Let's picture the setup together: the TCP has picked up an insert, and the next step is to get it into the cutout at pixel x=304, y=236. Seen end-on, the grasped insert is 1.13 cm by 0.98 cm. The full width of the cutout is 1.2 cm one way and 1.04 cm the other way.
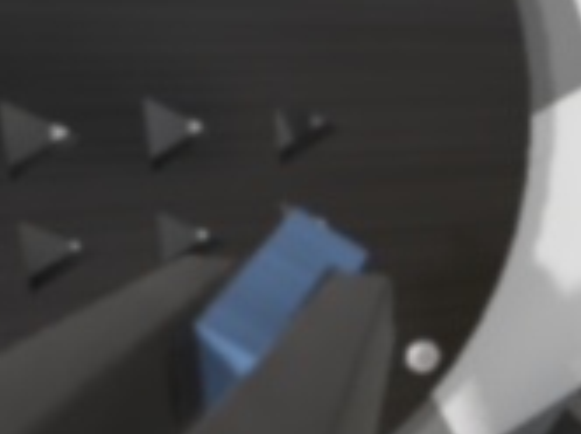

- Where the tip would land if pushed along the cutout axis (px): (255, 182)
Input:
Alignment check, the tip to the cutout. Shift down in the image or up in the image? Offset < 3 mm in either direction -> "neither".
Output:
Down
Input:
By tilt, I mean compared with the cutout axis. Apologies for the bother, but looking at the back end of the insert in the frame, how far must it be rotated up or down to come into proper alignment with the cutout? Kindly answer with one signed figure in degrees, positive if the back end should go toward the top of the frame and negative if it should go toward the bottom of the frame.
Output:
+2°
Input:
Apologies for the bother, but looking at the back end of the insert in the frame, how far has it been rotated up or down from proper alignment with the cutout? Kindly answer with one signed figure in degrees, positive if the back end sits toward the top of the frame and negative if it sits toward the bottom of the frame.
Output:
-2°
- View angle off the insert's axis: 28 degrees
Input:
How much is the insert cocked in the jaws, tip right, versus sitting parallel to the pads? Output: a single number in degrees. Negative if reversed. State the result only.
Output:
0
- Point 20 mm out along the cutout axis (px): (339, 271)
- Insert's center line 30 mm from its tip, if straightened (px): (393, 319)
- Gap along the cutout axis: 37.9 mm
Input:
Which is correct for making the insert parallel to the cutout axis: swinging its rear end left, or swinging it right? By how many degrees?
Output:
Right, 32 degrees
